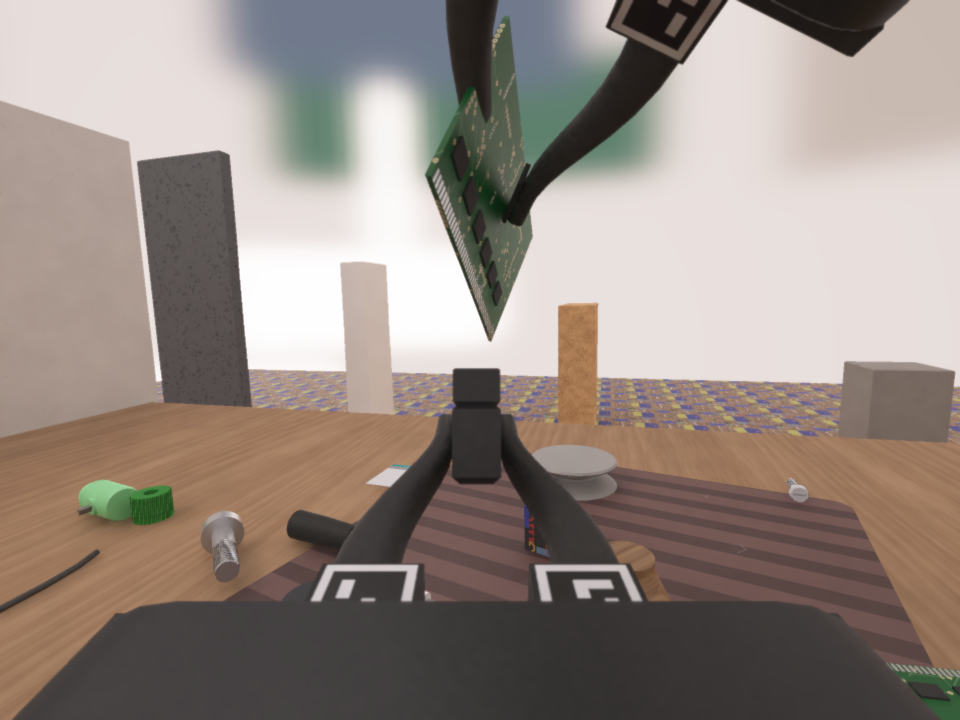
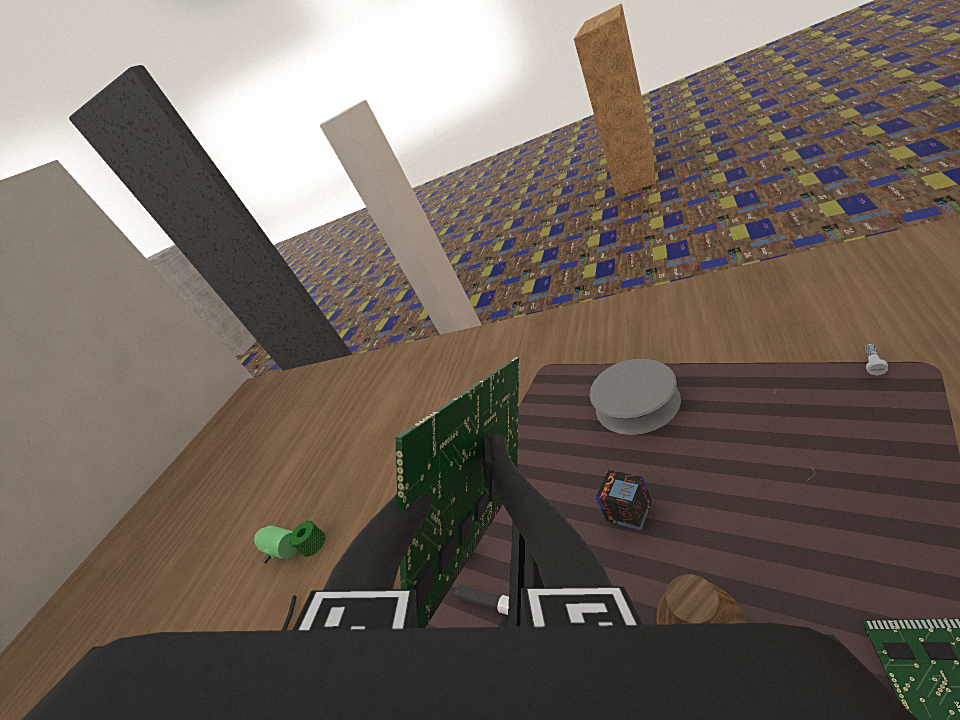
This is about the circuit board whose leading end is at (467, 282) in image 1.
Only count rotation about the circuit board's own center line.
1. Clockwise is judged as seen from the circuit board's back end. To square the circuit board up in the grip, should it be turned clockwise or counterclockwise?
counterclockwise
